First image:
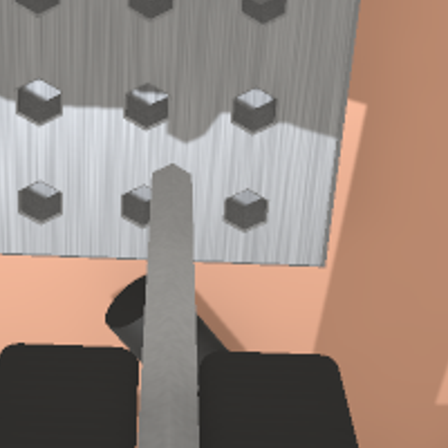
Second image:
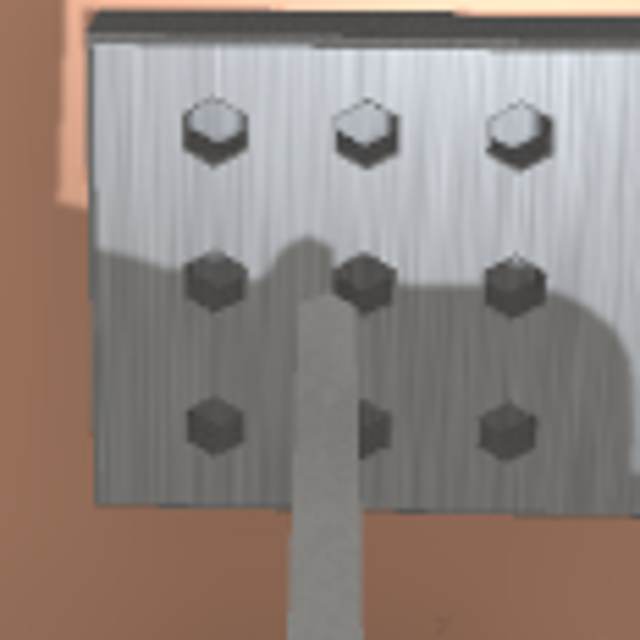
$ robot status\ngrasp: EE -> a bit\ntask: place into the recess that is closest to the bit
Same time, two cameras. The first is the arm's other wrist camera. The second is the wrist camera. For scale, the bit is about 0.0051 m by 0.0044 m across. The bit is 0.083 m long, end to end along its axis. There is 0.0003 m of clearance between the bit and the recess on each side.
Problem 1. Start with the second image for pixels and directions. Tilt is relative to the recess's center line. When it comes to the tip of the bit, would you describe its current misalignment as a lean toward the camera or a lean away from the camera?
Toward

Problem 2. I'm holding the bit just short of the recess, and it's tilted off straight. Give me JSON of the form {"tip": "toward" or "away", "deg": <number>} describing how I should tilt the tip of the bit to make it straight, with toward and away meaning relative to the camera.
{"tip": "away", "deg": 9}

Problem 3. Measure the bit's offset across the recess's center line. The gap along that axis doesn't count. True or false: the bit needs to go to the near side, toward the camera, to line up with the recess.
False

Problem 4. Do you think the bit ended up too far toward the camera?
Yes

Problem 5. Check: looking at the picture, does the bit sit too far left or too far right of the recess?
Too far left

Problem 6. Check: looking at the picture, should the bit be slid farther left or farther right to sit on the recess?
Farther right
